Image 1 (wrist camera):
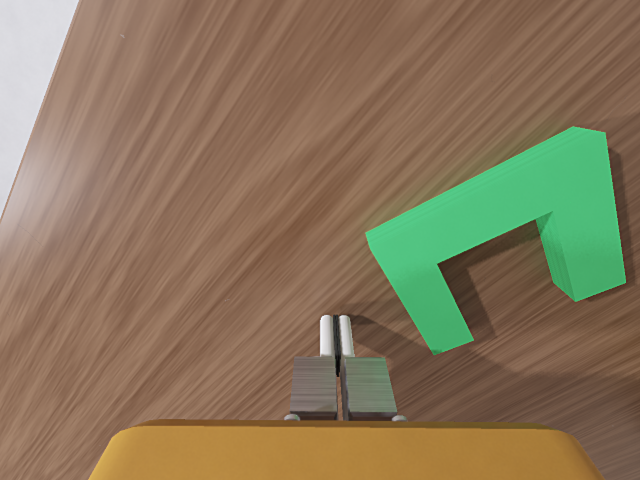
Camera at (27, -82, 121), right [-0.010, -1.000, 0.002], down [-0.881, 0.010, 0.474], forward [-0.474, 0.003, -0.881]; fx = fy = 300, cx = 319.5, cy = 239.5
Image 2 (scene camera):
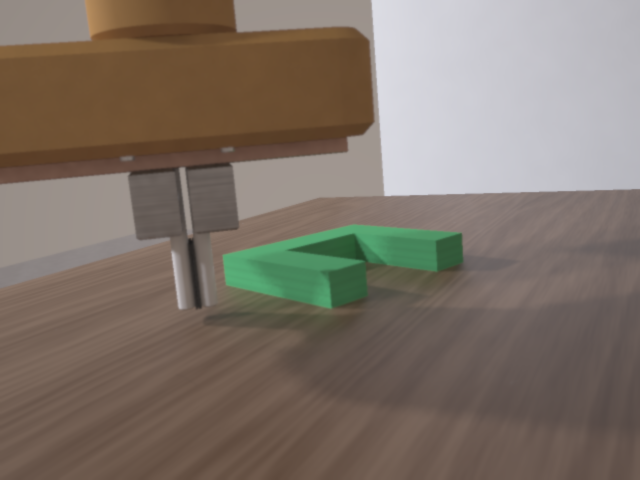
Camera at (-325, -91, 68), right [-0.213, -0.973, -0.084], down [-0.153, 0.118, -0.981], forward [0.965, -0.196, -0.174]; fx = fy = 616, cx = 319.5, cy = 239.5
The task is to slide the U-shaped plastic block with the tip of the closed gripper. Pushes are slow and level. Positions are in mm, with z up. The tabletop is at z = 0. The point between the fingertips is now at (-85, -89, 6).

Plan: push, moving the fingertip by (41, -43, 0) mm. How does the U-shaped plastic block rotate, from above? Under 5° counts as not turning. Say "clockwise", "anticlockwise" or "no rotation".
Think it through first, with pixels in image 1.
The push goes from (335, 324) to (430, 254).
In image 1, it goes mostly right.
The center of mass is at (489, 246).
The push's line passes above the center of mass.
Pushing right, above the center of mass, turns it clockwise.
Answer: clockwise

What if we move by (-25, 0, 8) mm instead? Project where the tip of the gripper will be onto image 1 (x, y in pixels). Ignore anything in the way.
(335, 371)

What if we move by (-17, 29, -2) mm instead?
(282, 345)
